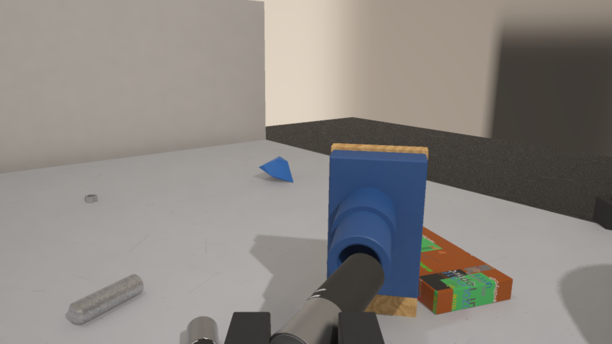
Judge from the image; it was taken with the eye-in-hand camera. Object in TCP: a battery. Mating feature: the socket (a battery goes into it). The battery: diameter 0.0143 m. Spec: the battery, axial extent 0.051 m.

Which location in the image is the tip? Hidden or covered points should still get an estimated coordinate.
(363, 273)
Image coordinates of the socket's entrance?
(358, 265)
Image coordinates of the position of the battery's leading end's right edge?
(384, 280)
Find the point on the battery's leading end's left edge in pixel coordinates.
(344, 266)
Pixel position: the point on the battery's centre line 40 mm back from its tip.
(309, 337)
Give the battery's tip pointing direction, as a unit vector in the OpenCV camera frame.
[0.45, -0.23, 0.86]
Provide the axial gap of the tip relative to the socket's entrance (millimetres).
11.4 mm
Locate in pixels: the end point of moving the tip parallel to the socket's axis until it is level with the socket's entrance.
(365, 258)
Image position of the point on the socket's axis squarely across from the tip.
(356, 280)
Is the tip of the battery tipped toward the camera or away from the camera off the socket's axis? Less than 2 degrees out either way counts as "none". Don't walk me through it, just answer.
toward
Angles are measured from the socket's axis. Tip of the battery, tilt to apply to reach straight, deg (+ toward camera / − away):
-3°
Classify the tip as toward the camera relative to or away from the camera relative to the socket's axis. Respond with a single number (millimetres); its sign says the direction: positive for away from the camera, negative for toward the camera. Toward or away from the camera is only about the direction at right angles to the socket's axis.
-3.0
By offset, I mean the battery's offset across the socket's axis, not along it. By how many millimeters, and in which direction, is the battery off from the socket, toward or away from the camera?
3.0 mm toward the camera
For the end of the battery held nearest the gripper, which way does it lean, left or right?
left
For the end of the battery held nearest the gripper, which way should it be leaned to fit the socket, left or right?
right
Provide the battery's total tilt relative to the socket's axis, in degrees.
17 degrees
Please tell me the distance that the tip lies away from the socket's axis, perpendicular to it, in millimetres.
3.7 mm
